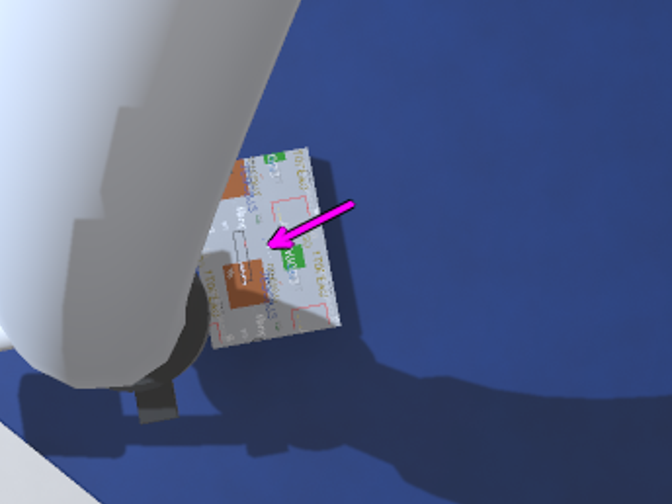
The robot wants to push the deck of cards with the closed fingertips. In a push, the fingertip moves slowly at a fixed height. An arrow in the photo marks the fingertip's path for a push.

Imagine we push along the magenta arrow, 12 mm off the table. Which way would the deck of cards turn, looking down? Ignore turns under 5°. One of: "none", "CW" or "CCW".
none
